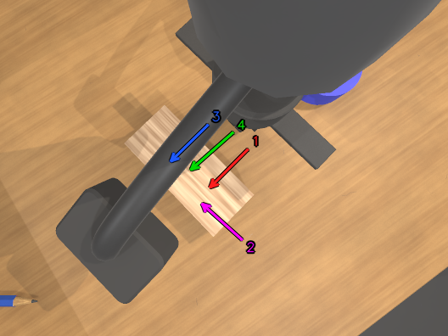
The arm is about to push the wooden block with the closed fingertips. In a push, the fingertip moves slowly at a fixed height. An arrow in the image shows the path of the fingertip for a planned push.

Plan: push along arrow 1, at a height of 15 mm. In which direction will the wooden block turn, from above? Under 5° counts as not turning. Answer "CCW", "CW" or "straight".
CW
